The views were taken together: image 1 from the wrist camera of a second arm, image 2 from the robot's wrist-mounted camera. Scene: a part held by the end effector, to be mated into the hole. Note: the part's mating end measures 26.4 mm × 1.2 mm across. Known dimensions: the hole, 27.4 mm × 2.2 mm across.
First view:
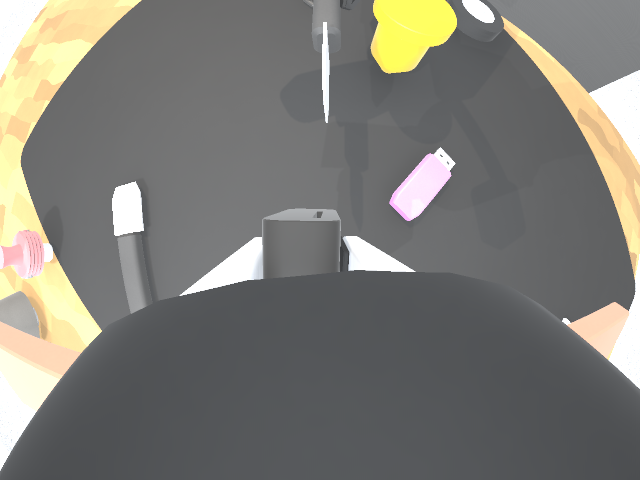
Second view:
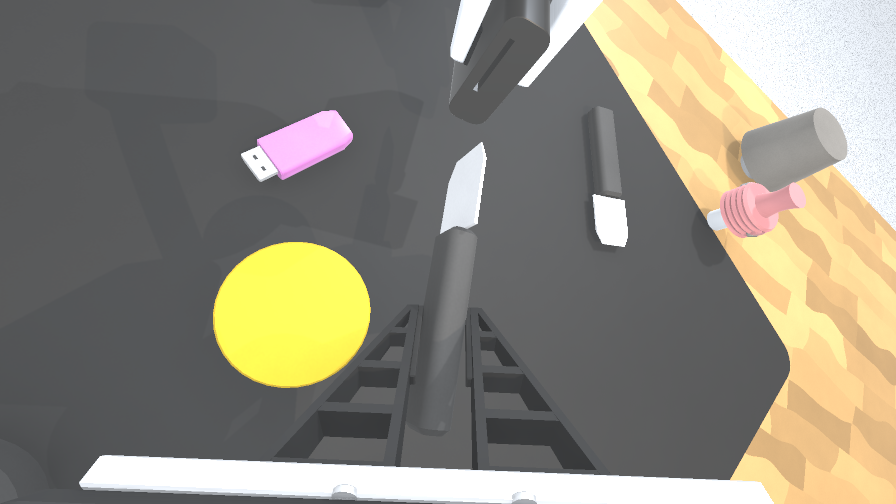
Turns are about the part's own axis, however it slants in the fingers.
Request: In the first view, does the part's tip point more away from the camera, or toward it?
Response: toward

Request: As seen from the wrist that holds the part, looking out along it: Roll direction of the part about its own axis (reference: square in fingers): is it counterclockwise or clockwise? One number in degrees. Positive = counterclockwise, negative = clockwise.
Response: -27

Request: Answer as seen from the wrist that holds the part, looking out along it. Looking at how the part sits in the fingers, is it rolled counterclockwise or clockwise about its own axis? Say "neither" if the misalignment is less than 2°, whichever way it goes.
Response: clockwise

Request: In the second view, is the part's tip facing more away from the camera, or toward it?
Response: away

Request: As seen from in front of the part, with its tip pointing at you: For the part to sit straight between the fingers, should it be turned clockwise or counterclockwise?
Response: clockwise

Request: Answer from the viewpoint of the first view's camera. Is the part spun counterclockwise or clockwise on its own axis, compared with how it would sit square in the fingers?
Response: counterclockwise
